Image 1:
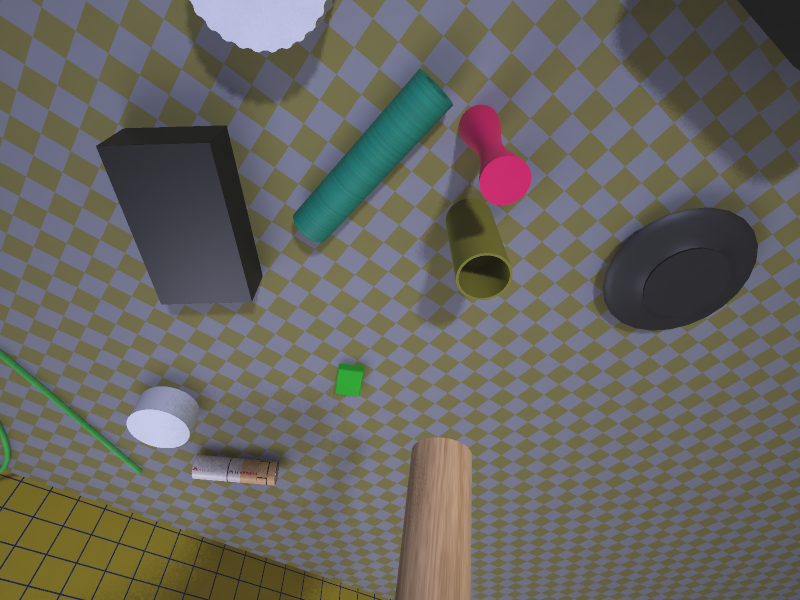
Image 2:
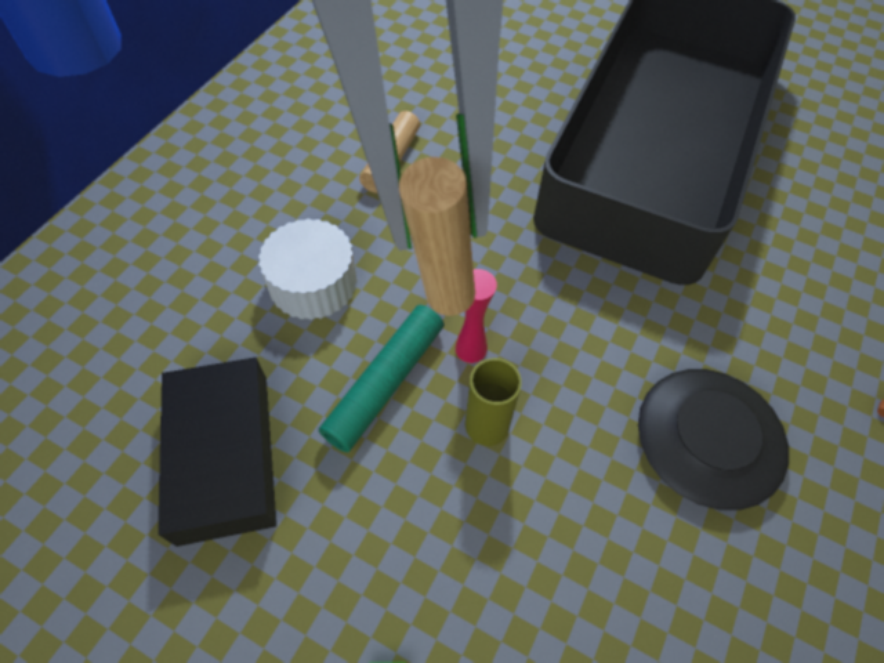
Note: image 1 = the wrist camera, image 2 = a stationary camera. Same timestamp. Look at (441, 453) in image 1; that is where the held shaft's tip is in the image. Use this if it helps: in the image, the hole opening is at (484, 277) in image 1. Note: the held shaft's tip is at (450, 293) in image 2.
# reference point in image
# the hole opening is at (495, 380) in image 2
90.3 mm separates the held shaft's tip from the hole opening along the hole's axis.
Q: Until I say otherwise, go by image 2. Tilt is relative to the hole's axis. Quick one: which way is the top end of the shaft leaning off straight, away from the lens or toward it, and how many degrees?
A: Toward the lens, 8°

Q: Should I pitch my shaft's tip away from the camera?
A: No.

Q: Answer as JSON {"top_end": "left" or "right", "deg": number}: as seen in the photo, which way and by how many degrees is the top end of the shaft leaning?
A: {"top_end": "left", "deg": 5}

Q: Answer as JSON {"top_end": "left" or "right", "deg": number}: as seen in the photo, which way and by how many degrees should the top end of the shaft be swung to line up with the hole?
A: {"top_end": "right", "deg": 5}

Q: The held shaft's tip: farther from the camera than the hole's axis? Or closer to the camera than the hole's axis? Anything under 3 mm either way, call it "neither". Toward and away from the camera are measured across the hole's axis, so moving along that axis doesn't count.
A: Closer

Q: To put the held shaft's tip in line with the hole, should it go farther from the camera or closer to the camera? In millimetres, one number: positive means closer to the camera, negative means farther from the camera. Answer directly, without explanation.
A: -11.9

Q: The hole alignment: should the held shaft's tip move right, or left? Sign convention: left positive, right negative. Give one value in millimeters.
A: -23.5

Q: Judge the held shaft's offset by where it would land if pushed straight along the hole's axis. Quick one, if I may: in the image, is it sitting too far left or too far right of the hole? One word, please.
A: left

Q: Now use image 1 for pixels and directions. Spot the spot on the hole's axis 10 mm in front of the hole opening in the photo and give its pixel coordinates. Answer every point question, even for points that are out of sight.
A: (487, 290)

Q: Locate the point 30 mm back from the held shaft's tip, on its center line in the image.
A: (435, 559)

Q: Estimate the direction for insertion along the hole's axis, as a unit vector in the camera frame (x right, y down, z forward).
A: [0.00, -0.59, 0.80]

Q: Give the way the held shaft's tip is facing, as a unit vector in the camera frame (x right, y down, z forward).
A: [0.12, -0.68, 0.73]

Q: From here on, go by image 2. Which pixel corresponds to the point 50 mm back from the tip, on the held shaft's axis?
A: (438, 219)

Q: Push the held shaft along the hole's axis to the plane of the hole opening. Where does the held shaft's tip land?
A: (445, 396)

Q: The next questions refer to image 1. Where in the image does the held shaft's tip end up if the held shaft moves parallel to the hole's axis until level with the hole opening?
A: (426, 285)

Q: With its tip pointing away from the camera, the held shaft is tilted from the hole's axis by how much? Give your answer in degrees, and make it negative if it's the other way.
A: -5

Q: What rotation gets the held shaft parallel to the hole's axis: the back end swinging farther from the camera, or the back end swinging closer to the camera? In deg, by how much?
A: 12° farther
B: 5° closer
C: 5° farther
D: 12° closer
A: B

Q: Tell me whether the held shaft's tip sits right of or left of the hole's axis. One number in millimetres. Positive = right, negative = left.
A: -26.3
